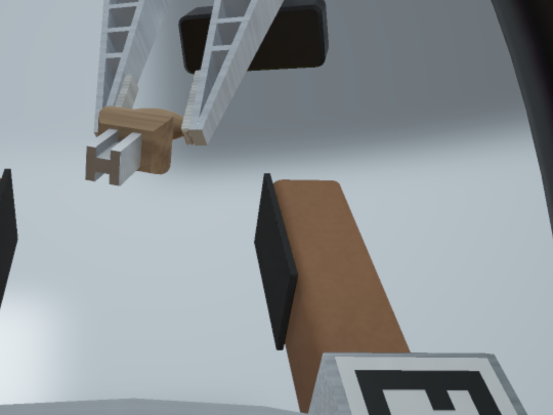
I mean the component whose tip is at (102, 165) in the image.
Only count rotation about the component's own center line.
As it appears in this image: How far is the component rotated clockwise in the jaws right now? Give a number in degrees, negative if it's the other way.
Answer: 11
